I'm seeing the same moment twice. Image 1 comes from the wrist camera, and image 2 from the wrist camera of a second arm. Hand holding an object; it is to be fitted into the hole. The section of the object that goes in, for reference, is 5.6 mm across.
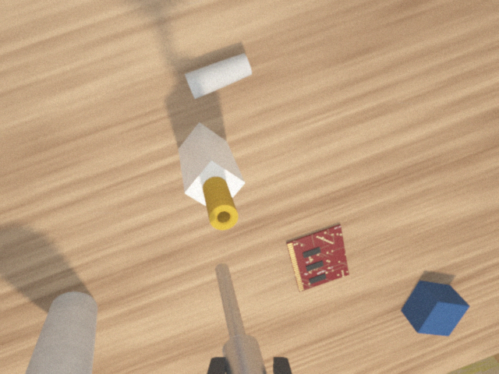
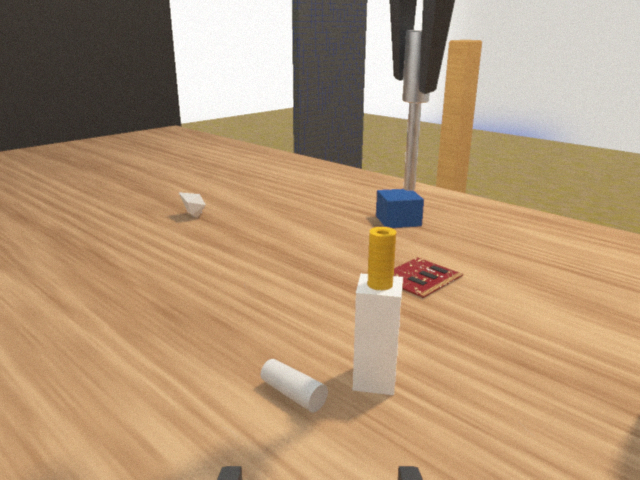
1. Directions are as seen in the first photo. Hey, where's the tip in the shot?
(221, 268)

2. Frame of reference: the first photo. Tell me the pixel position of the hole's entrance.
(223, 217)

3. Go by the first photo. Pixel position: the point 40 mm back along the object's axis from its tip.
(240, 346)

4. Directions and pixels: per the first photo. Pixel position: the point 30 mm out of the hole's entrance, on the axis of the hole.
(235, 259)

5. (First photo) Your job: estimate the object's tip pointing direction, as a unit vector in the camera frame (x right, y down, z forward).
[-0.21, -0.46, 0.86]

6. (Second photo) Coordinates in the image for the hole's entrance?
(382, 231)

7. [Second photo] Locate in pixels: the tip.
(409, 189)

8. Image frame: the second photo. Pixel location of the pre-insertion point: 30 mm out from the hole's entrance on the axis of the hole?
(386, 171)

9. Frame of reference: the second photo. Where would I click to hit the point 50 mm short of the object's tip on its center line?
(417, 78)

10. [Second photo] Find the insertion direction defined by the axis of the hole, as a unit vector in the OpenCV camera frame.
[0.00, 0.92, 0.38]

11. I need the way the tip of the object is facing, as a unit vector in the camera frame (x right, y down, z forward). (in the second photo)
[0.00, 0.92, 0.38]

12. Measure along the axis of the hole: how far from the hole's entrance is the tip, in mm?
21.0 mm

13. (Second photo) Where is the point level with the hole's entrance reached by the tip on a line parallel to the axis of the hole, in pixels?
(406, 230)

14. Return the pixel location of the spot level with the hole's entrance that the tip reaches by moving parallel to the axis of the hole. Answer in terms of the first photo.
(214, 239)

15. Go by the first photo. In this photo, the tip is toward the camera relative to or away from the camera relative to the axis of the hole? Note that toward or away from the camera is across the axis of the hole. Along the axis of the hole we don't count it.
Away

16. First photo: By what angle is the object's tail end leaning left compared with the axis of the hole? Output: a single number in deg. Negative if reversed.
0
